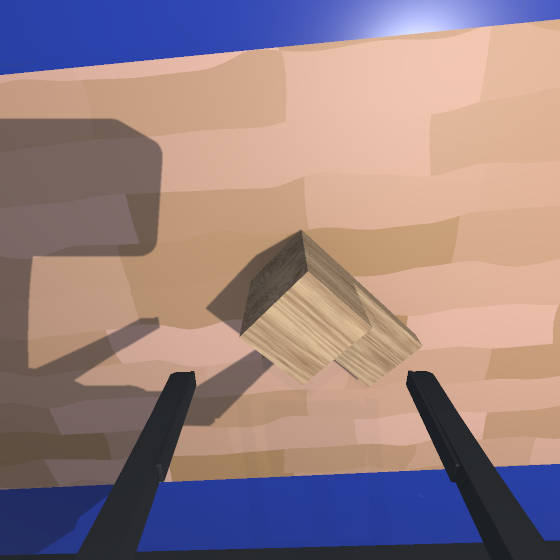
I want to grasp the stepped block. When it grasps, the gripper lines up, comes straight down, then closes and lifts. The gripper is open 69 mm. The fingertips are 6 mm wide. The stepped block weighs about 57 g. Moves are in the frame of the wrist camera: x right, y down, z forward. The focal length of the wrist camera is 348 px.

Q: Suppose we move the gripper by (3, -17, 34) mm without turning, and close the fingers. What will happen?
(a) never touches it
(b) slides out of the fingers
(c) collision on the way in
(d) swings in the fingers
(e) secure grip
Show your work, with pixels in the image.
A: Open fingertips: (222, 314) and (385, 313)
Their height above the table: 38 mm
Way in: clear.
The fingers overlap it by 15 mm from their tips.
Width at the pads: 50 mm
Once gripped, the pads press on it head-on.
Weight: about 57 g
Center of mass: (318, 310), 11 mm horizontally from the middle of where it's gripped
The pads can hold that.
Answer: e
